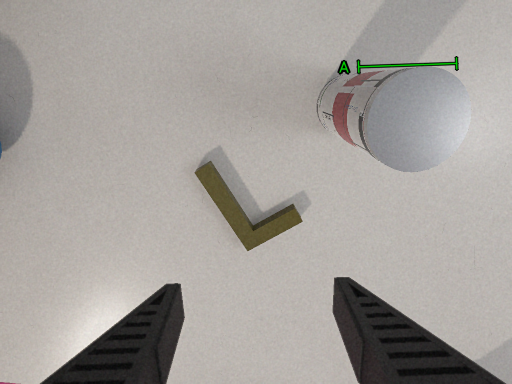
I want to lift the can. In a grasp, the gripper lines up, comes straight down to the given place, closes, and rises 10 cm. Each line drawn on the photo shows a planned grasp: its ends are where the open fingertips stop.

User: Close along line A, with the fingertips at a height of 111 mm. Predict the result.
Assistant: A finger catches its edge, and pushes it aside.
